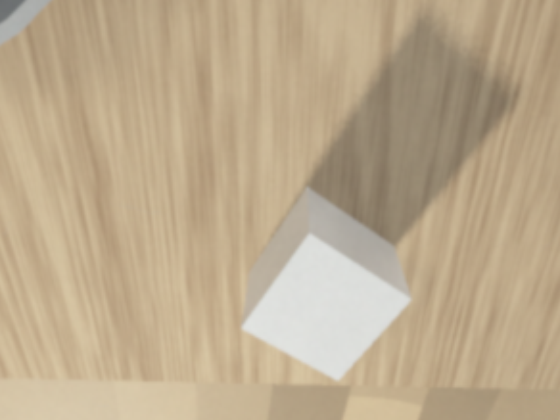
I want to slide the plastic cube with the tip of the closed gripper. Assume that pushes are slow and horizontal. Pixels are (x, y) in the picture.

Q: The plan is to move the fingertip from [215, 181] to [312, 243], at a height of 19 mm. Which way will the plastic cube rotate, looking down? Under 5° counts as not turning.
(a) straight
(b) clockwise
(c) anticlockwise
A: b
